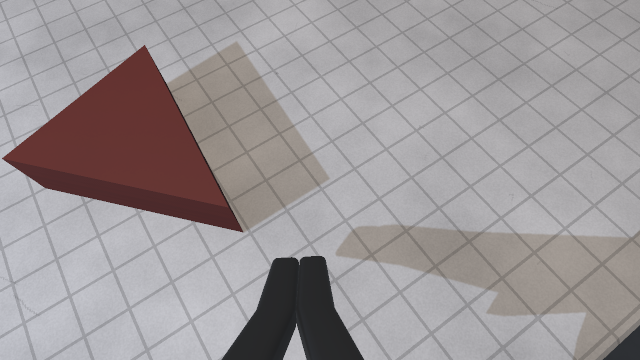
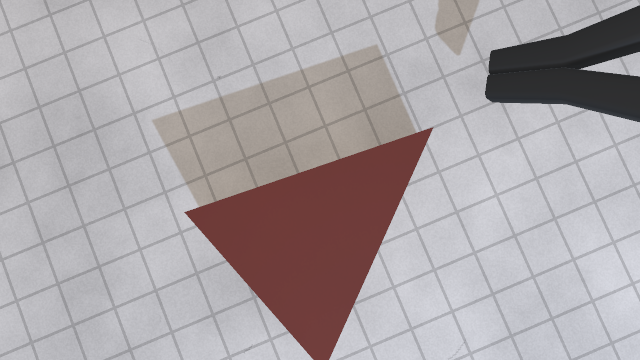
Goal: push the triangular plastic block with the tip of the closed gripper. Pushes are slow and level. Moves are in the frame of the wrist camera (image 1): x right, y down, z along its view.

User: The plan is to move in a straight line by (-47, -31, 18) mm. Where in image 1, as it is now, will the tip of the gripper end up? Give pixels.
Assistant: (181, 178)

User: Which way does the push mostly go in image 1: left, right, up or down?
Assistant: left

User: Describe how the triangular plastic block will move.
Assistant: It slides along with almost no turn.

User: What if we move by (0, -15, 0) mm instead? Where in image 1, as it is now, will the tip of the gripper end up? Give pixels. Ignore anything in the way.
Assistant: (299, 225)
